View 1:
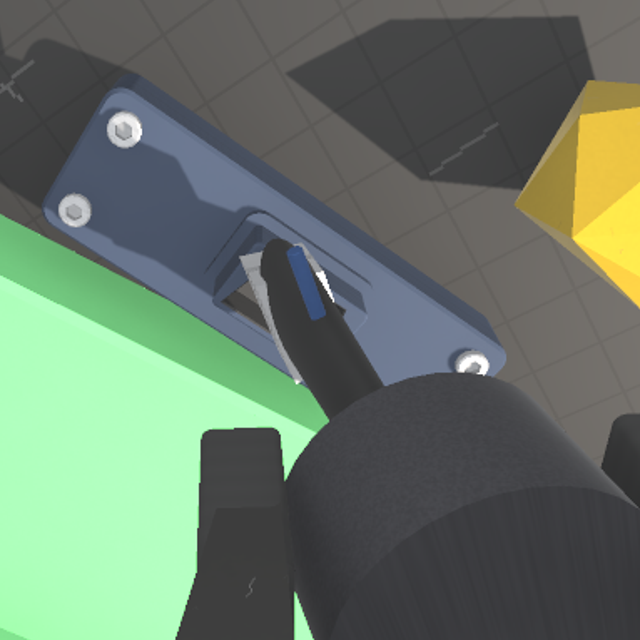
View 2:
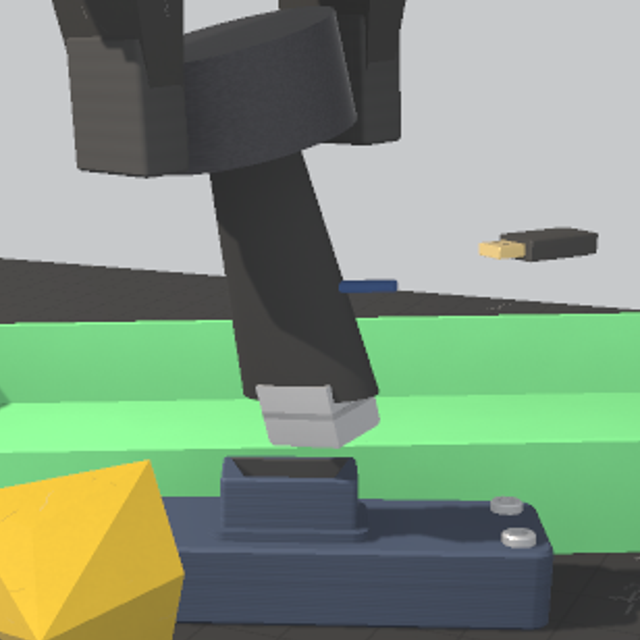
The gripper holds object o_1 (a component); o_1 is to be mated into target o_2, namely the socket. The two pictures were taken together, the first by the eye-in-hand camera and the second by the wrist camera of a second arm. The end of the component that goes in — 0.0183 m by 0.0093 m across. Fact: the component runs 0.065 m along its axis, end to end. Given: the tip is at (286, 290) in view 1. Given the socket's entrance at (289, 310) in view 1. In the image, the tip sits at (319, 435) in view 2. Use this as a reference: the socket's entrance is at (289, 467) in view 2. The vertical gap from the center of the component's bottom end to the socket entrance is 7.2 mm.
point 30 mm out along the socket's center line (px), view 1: (296, 409)
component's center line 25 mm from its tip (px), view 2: (285, 292)
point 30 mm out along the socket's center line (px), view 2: (292, 291)
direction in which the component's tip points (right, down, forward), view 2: [0.26, 0.87, 0.43]
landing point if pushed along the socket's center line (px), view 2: (318, 476)
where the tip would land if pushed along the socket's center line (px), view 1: (284, 271)
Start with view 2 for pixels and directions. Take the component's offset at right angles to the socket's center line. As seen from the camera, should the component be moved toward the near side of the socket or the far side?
far
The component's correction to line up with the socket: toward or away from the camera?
Away
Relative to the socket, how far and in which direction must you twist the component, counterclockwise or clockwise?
Twist it 34° counterclockwise.
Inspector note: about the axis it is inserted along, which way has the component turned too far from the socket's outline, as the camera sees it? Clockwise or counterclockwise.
clockwise
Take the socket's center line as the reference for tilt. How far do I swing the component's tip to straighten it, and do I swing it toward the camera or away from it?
7°, toward the camera
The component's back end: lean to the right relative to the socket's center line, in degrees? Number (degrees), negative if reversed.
-14
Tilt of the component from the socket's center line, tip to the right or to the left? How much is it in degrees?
14° right
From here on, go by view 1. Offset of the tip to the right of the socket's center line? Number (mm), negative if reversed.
-0.4
